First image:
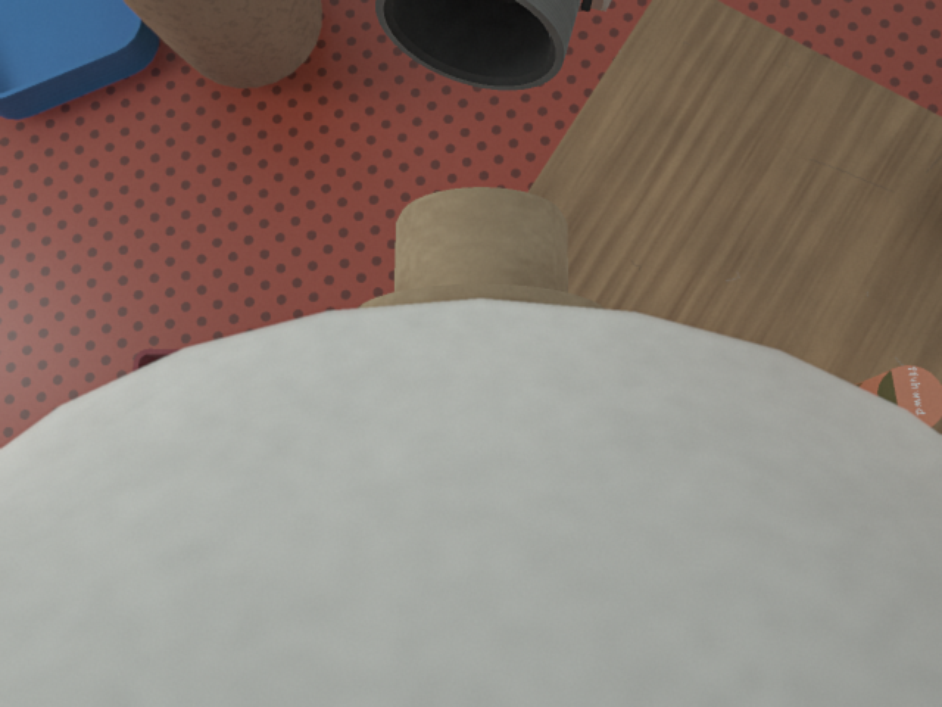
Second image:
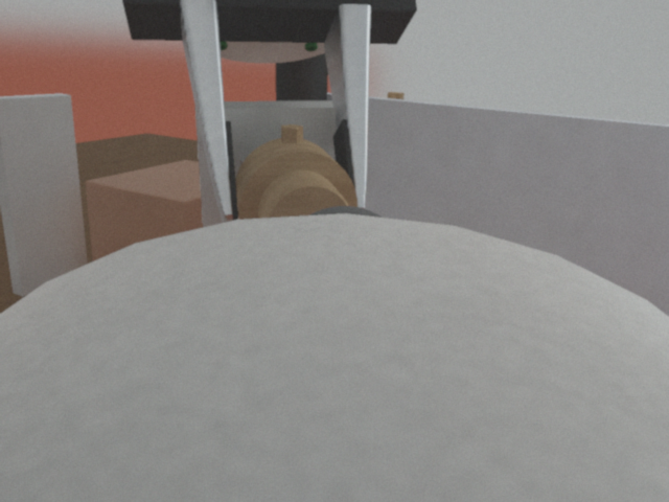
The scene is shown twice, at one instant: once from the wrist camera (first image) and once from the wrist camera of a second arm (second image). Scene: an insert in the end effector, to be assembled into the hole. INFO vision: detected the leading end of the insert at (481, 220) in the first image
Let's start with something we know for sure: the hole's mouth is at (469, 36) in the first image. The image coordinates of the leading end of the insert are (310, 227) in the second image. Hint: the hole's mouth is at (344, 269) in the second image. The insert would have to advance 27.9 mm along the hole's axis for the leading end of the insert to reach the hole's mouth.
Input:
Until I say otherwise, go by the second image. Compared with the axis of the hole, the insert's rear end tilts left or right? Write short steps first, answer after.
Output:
Tip at (310, 227)
50 mm back along its center line: (281, 179)
If it were straight, that would be at (319, 185)
The difference has a component of 37.8 px left
At about 2.84 px/mm, that's 37.8 / 2.84 = 13.3 mm
Its rear end leans asin(13.3 / 50) = 15° that way, so its tip points right
Answer: left

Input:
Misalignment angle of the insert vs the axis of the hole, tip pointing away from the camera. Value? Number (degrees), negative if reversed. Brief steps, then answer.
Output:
Tip at (310, 227)
50 mm back along its center line: (281, 179)
If it were straight, that would be at (319, 185)
The difference has a component of 1.7 px closer to the camera
At about 2.78 px/mm, that's 1.7 / 2.78 = 0.6 mm
Its rear end leans asin(0.6 / 50) = 1° that way, so its tip points farther from the camera
Answer: 1

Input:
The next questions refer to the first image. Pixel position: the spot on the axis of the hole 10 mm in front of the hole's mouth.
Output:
(451, 95)

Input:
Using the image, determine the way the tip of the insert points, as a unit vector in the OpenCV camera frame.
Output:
[0.01, -0.98, 0.21]

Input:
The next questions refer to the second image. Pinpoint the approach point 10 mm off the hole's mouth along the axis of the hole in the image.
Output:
(344, 253)

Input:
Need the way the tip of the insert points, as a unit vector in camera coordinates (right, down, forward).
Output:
[0.24, 0.37, -0.90]

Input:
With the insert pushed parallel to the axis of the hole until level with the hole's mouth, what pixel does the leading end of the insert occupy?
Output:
(301, 265)

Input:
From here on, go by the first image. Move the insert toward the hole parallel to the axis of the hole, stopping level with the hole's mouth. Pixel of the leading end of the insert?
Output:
(531, 49)

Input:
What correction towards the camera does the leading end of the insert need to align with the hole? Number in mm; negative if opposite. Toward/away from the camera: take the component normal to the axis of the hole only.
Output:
-2.0
